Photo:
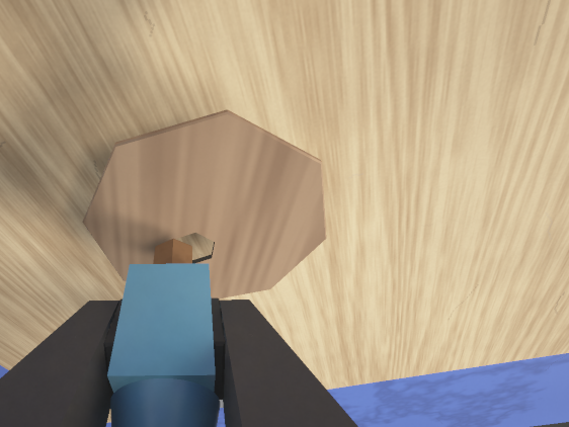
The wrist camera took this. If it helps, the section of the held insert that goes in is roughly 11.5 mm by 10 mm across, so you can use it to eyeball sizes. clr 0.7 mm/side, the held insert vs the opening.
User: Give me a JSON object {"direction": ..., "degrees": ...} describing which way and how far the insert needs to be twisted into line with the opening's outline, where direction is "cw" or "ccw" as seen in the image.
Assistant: {"direction": "cw", "degrees": 6}

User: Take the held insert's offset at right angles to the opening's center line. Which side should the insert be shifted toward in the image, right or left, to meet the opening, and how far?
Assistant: Right, 5.3 mm

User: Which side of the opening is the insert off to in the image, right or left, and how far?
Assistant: Left, 5.3 mm

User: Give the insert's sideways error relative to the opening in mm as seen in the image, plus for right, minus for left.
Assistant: -5.3 mm

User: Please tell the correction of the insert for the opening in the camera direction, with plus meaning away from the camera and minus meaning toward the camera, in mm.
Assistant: +1.4 mm

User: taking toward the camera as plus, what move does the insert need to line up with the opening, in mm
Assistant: -1.4 mm

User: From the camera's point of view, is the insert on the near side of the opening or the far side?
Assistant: The near side.
